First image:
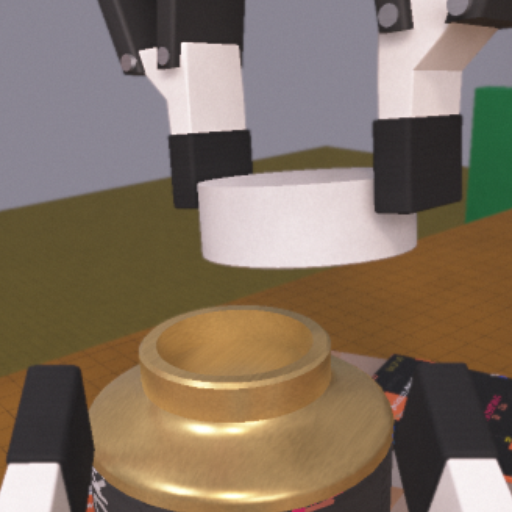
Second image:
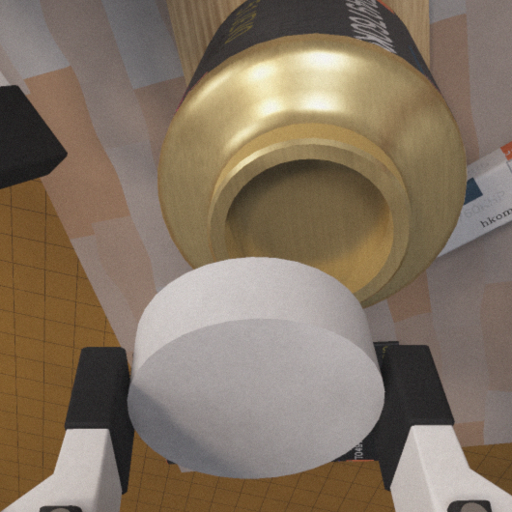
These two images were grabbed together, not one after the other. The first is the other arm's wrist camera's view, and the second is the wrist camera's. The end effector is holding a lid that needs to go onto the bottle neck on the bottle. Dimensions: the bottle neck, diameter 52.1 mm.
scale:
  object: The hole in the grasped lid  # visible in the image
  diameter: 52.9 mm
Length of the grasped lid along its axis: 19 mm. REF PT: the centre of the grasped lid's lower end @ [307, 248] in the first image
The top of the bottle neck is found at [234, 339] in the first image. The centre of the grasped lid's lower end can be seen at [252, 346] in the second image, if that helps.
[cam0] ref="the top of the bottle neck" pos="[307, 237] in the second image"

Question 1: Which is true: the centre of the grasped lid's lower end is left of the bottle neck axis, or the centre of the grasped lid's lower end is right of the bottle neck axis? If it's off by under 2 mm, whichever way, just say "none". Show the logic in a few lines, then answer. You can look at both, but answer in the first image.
Leading end at [307, 248], bottle neck at [234, 339]
Gap along the axis ≈ 23.2 mm
Pushed straight on, it lands at [308, 328]
Its miss has a component of 74.3 px right
Scale that way ≈ 3.65 px/mm
Offset = 74.3 / 3.65 = 20.4 mm
Final answer: right
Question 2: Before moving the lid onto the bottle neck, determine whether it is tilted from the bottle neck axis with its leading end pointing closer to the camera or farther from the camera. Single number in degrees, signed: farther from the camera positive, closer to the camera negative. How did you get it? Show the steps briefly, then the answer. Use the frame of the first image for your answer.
If it were straight, the lid would be seen about 72° from end-on
It's seen about 81° from end-on
Its rear end leans 81 - 72 = 9° farther from the camera, so its leading end points closer to the camera
Final answer: -9
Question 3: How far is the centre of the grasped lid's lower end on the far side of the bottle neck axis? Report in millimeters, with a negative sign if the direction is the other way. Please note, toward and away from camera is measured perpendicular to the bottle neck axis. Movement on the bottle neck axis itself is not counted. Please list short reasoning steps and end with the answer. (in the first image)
The first image: leading end at [307, 248], bottle neck at [234, 339]
The second image: leading end at [252, 346], bottle neck at [307, 237]
Let g be the gap along the axis, d the offset away from the first image's camera, and s the offset to the right in the first image
s ≈ 20.4 mm
In the first image it looks 23.2 mm out along the axis: 0.91 g + 0.41 d - 0.02 s = 23.2
In the second image it looks -13.3 mm across the axis (right is positive): 0.57 d - 0.82 s = -13.3
Solving: g = 23.2 mm, d = 6.0 mm
Final answer: 6.0
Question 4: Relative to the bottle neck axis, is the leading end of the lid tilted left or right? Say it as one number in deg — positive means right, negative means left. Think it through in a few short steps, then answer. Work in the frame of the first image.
Leading end at [307, 248]
10 mm back along its center line: [306, 210]
If it were straight, that would be at [307, 211]
The difference has a component of 1.1 px left
At about 3.84 px/mm, that's 1.1 / 3.84 = 0.3 mm
Its rear end leans asin(0.3 / 10) = 2° that way, so its leading end points right
Final answer: 2
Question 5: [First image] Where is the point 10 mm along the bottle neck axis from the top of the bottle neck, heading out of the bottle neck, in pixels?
[232, 305]
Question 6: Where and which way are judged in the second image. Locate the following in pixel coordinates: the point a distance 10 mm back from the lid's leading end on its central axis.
[254, 378]
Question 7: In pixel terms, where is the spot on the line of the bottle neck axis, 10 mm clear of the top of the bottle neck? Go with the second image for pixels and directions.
[307, 259]
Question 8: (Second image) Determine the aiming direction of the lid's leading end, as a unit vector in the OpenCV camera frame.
[-0.02, -0.67, 0.74]
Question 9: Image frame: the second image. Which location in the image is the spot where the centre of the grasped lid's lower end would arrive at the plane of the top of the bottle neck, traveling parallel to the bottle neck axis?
[258, 290]
